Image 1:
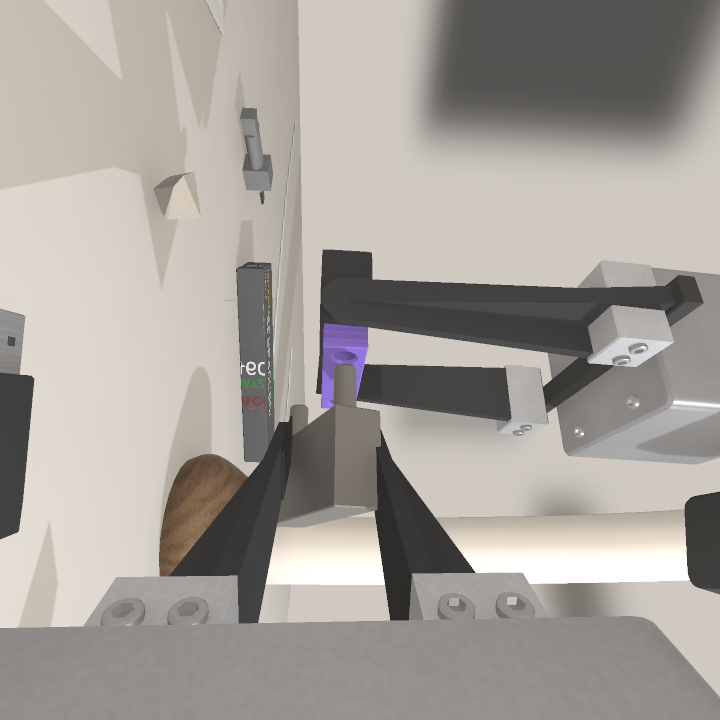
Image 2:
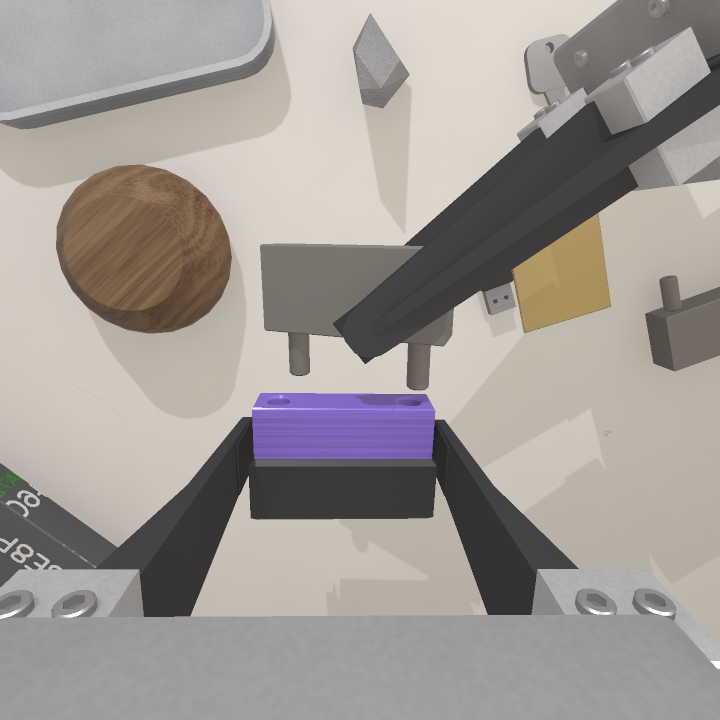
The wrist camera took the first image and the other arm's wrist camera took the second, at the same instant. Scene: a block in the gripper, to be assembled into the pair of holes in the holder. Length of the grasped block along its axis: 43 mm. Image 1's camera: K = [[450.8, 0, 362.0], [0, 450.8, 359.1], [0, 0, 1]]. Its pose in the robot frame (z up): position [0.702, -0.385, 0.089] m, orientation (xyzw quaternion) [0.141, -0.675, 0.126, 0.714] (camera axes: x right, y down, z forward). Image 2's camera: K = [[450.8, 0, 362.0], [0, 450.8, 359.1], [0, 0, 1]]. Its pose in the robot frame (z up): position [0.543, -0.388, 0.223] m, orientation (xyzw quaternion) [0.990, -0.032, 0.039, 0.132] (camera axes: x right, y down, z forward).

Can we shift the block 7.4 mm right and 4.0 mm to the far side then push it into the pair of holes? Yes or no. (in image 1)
No. Turn the block 22° counterclockwise, as seen from its rear end. Then make that move, and guide it straight in.
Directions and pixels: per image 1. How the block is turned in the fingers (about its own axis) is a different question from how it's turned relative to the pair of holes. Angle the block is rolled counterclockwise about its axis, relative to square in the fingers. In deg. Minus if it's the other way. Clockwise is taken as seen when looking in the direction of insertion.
-23
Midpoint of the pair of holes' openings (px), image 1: [341, 383]
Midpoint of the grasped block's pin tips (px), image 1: [320, 389]
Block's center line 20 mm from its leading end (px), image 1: [318, 445]
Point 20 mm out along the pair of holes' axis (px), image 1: [340, 436]
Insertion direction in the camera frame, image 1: [0.00, -0.90, 0.44]
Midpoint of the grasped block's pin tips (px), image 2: [356, 380]
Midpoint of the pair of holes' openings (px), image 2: [344, 400]
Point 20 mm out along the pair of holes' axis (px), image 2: [345, 338]
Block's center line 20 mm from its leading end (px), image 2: [356, 320]
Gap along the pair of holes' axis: 4.3 mm
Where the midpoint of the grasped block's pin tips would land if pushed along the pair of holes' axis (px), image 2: [355, 392]
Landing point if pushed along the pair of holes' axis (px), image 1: [320, 378]
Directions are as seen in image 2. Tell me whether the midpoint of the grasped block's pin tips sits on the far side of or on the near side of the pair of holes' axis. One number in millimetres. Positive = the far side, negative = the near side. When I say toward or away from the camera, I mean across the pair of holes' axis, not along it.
7.6
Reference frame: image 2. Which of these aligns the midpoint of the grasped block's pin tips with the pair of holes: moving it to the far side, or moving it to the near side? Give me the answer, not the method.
Near side
